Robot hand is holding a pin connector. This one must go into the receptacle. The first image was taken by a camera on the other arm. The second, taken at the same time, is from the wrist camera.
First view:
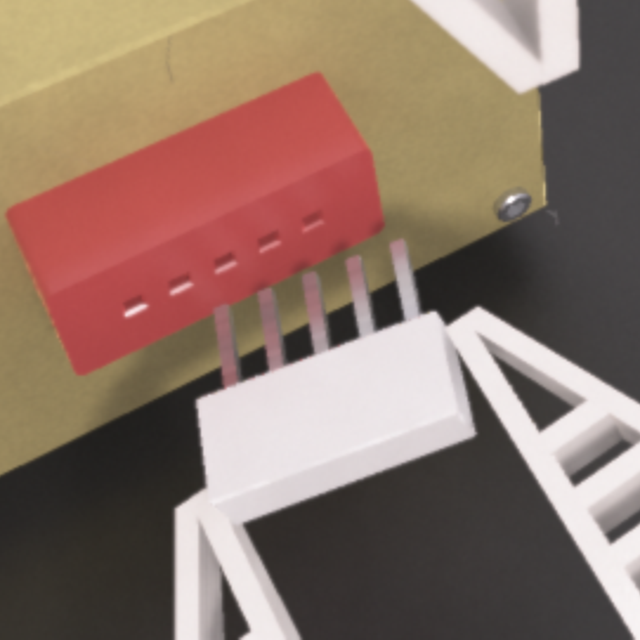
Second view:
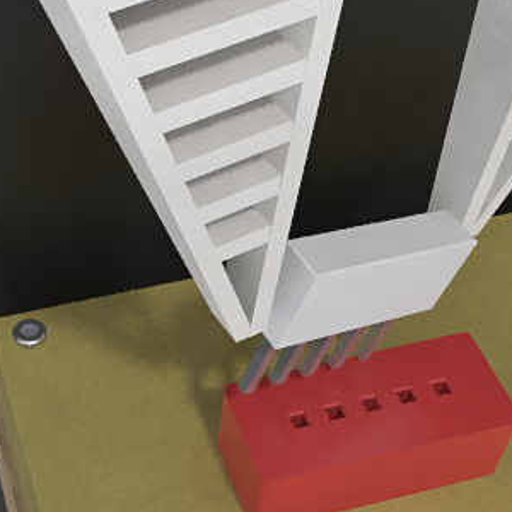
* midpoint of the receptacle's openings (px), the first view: [224, 262]
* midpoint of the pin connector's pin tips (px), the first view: [310, 276]
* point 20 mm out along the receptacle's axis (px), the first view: [303, 405]
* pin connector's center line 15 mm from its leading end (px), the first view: [331, 395]
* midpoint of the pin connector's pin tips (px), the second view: [305, 371]
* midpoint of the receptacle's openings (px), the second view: [371, 403]
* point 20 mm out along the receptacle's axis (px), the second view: [402, 302]
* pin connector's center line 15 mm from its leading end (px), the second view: [354, 292]
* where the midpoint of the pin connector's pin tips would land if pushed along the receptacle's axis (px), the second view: [302, 386]
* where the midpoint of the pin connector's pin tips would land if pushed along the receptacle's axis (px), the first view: [298, 255]
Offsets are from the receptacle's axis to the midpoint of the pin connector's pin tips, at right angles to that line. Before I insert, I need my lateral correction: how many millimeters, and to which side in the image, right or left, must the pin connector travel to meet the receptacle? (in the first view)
7.0 mm, left
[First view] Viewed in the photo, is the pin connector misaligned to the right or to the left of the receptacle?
Right
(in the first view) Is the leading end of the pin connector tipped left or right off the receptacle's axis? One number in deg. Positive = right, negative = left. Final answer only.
16
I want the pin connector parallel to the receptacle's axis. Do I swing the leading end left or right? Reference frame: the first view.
left
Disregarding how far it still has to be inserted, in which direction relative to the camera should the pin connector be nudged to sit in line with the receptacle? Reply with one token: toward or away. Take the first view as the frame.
toward
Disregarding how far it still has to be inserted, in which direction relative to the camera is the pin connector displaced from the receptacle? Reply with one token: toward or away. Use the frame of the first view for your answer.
away
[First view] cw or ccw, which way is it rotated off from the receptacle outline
ccw
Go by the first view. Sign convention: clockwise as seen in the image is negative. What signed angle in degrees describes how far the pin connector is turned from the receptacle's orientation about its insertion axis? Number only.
14
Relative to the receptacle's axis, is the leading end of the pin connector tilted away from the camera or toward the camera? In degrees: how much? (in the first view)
away, 3°
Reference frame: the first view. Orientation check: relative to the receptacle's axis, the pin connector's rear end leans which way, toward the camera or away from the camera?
toward
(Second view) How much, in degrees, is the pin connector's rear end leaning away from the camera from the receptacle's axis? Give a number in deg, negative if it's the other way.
9
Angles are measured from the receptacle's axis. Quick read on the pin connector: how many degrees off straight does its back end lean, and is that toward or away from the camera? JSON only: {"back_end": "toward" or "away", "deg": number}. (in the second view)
{"back_end": "away", "deg": 9}
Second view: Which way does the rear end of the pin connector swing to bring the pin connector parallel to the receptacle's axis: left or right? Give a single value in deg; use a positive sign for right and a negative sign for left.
-14
